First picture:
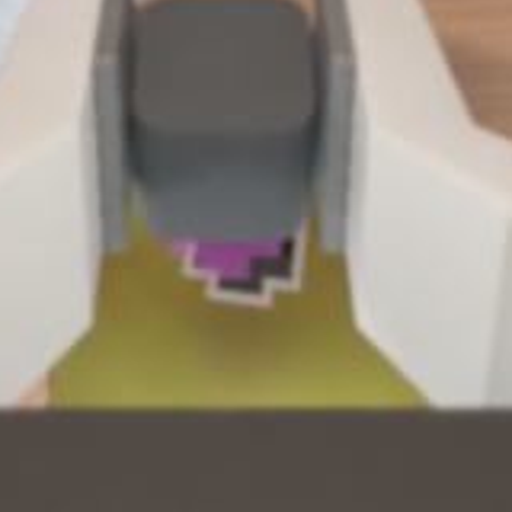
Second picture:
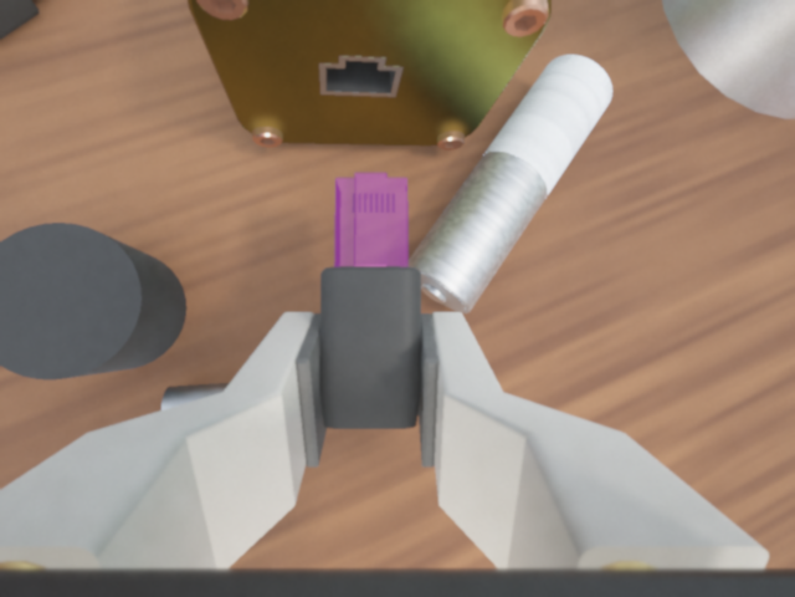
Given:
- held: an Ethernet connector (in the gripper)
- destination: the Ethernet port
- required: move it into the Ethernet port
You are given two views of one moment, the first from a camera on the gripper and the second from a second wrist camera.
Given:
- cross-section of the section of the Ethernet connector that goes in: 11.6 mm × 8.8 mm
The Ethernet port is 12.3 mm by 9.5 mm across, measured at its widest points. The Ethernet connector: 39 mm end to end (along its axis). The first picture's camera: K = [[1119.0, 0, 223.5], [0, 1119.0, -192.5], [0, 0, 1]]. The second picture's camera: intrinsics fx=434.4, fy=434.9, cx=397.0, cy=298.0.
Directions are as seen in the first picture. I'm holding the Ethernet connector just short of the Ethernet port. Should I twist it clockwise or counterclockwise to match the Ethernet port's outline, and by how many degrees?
Clockwise, 8 degrees.
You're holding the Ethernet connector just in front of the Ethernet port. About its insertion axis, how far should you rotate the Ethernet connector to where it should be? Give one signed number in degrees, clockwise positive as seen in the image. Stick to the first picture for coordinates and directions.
+8°
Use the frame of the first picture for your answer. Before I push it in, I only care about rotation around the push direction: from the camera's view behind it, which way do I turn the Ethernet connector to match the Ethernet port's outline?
Clockwise
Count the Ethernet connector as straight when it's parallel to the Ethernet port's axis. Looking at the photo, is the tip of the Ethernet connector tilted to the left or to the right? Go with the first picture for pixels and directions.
To the left.
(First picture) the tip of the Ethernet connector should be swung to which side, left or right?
right
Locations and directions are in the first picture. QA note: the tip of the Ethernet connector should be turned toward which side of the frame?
Right
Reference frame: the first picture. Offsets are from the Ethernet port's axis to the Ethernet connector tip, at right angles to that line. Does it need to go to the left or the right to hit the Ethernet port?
right
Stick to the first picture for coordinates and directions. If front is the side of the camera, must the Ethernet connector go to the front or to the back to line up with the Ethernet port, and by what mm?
To the back, 4.3 mm.
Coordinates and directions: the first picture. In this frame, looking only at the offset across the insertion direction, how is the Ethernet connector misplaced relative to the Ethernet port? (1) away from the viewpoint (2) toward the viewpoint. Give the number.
2
